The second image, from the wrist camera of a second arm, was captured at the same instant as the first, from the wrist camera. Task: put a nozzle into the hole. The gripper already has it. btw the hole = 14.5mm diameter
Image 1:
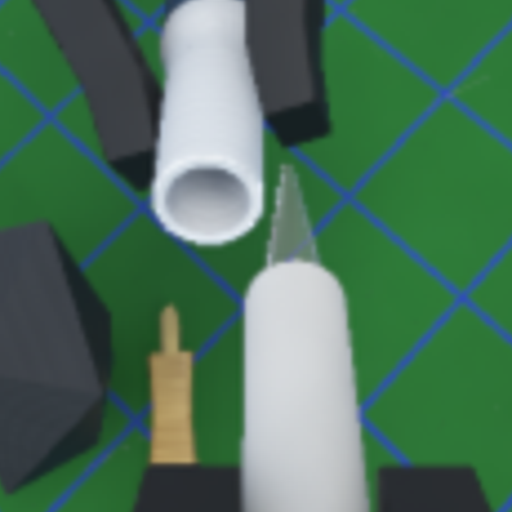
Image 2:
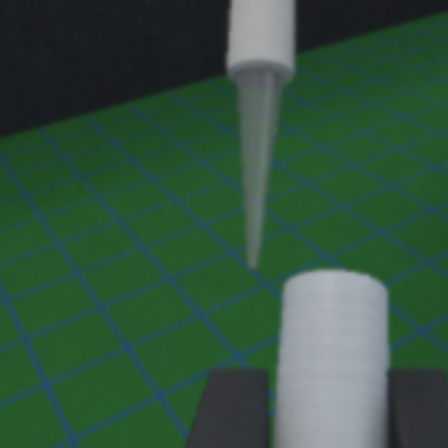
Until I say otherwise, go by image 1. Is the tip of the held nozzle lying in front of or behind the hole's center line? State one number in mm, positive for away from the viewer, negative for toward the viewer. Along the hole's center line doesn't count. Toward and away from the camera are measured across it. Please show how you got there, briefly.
Image 1: leading end at [288, 169], hole at [208, 201]
Image 2: leading end at [252, 268], hole at [335, 289]
Let g be the gap along the axis, d the offset away from image 1's camera, and s the offset to the right in image 1
s ≈ 13.2 mm
In image 1 it looks -5.8 mm out along the axis: 0.62 g + 0.78 d - 0.04 s = -5.8
In image 2 it looks 3.0 mm out along the axis: 0.94 g - 0.33 d - 0.09 s = 3.0
Solving: g = 1.6 mm, d = -8.1 mm
Answer: -8.1
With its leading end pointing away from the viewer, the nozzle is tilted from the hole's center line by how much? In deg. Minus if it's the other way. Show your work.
If it were straight, the nozzle would be seen about 37° from end-on
It's seen about 28° from end-on
Its back end leans 37 - 28 = 9° toward the viewer, so its leading end points away from the viewer
Answer: 9
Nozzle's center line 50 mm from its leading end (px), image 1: [297, 354]
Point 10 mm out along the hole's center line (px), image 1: [206, 240]
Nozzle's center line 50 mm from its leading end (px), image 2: [262, 27]
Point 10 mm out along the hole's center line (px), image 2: [337, 237]
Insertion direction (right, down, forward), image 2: [-0.06, 0.79, -0.60]
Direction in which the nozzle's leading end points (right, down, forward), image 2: [-0.01, 0.88, -0.47]
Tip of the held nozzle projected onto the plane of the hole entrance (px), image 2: [251, 277]
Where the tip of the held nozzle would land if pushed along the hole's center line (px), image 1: [287, 162]
